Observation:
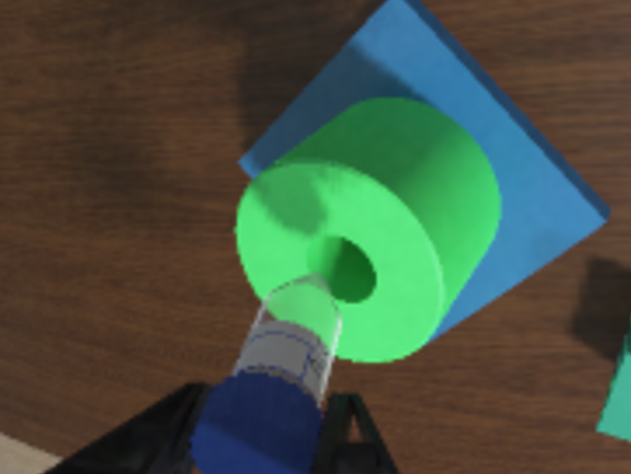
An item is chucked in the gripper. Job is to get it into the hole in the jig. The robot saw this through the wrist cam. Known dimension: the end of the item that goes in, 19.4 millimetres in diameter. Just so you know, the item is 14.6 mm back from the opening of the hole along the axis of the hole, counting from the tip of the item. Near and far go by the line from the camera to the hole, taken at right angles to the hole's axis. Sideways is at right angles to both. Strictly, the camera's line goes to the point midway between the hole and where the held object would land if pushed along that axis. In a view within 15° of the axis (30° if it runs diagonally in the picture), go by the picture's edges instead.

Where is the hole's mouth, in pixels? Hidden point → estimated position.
x=340, y=269
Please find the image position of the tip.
x=314, y=279
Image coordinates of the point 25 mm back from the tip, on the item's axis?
x=294, y=336
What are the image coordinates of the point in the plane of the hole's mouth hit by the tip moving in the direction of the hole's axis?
x=341, y=251
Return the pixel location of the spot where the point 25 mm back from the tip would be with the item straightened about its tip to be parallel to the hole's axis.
x=262, y=333
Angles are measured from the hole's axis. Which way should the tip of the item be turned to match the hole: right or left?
Right
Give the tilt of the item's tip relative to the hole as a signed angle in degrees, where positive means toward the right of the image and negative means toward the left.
-13°
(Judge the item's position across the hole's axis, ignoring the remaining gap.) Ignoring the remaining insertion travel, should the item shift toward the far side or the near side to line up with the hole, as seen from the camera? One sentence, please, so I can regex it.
It should shift toward the far side.
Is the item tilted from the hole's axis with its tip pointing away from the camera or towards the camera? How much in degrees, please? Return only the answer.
14° away
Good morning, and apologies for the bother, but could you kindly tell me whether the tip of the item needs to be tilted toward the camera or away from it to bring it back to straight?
Toward
